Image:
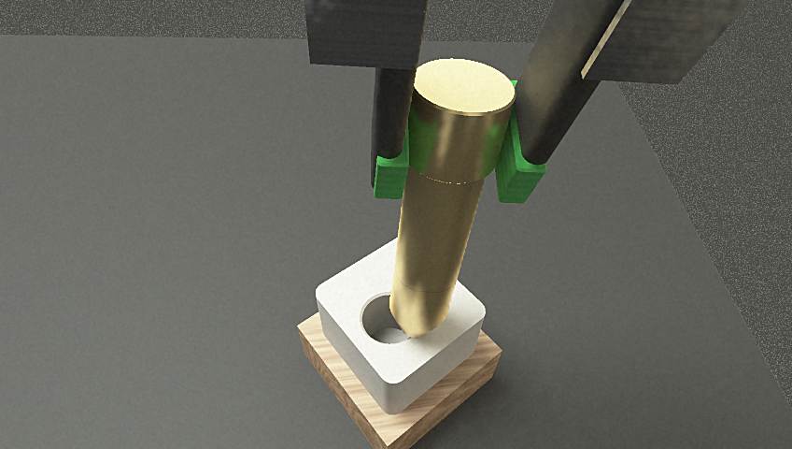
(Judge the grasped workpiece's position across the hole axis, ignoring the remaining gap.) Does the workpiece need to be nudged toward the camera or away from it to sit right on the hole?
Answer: Away from it
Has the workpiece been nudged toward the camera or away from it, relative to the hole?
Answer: Toward it
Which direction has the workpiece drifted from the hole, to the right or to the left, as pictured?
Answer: It has drifted to the right.
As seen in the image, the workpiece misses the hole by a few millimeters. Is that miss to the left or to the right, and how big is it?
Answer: To the right, 9 mm
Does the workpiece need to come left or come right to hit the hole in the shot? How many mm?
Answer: Left, 9 mm
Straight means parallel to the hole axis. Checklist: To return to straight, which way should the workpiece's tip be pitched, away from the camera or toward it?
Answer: The tip should be pitched 3° away from the camera.
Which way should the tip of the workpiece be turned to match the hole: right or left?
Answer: Right
